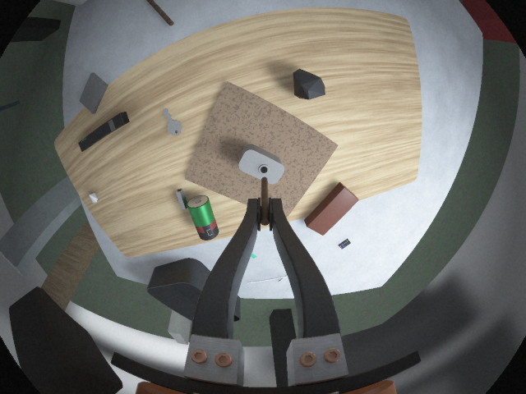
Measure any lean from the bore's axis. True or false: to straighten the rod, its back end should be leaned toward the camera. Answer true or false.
false
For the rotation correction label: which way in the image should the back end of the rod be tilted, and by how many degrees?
Right, 3.9°
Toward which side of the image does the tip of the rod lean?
Right
